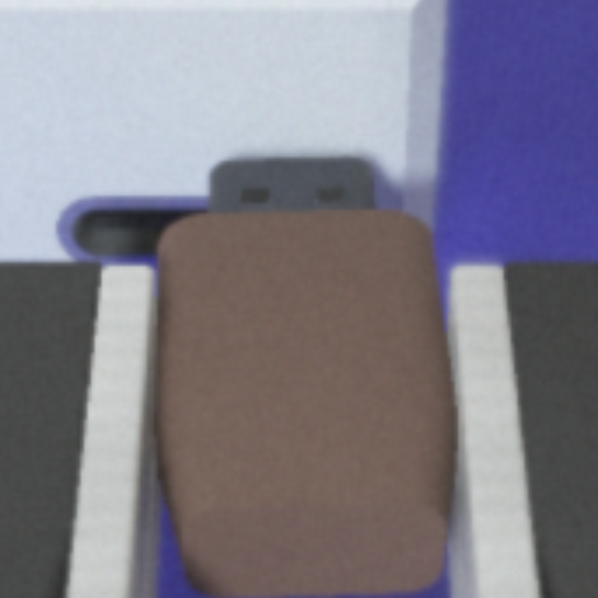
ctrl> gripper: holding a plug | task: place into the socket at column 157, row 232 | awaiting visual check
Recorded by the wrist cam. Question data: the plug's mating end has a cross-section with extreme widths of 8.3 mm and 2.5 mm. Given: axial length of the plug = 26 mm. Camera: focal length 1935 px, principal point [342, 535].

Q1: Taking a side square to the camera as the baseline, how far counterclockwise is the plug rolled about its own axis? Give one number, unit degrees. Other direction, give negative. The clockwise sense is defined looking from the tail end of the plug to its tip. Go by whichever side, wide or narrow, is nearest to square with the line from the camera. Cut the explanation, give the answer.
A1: -3
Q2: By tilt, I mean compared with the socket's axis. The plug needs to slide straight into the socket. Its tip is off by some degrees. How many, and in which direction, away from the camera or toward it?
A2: 2 degrees, away from the camera.
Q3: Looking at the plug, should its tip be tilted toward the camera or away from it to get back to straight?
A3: toward
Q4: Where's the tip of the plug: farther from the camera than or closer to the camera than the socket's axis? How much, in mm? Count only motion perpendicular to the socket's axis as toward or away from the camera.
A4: 5.2 mm closer
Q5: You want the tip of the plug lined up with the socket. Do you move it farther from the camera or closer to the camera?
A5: farther
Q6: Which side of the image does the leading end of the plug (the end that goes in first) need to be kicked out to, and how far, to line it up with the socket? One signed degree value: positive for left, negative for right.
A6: -2°
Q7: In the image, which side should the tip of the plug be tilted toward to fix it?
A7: Right
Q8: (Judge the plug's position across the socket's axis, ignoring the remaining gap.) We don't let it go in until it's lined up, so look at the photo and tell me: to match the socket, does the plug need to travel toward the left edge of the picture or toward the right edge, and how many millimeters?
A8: Toward the left edge, 6.6 mm
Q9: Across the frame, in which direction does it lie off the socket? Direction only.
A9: right
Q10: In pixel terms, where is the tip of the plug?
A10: [290, 175]
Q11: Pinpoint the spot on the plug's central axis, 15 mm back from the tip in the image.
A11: [302, 374]
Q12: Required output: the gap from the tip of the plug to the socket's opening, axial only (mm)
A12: 1.4
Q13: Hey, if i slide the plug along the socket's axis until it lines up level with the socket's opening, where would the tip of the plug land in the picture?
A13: [290, 158]
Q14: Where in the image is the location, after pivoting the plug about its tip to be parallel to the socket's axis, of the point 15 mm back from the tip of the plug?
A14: [289, 381]
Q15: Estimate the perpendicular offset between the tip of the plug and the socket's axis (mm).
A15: 8.4
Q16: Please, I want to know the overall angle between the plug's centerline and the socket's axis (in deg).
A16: 3
